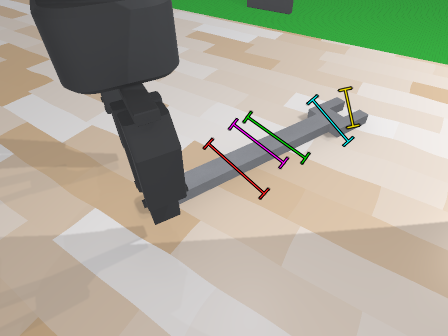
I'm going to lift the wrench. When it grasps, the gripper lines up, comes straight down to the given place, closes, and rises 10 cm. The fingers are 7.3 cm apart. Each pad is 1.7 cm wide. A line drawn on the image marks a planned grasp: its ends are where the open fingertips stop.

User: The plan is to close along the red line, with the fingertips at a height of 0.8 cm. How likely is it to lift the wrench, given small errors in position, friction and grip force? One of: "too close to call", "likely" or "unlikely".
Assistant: likely
